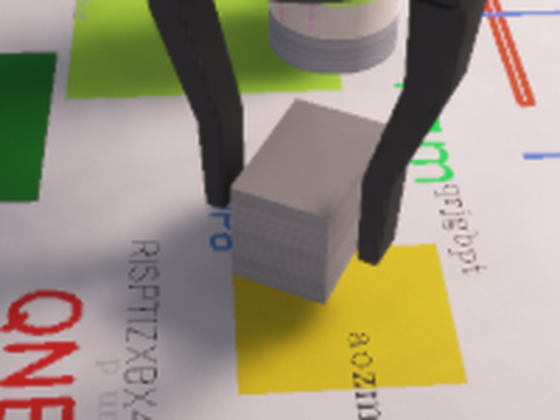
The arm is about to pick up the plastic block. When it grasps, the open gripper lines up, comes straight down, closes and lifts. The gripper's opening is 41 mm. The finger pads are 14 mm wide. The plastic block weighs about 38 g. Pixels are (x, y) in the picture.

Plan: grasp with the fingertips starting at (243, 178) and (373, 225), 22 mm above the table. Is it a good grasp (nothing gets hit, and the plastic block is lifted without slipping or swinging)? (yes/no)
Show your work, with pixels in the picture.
Way in: clear.
The fingers overlap it by 11 mm from their tips.
Width at the pads: 29 mm
Once gripped, the pads press on it head-on.
Weight: about 38 g
Center of mass: (310, 198), 7 mm horizontally from the middle of where it's gripped
The pads can hold that.
Answer: yes
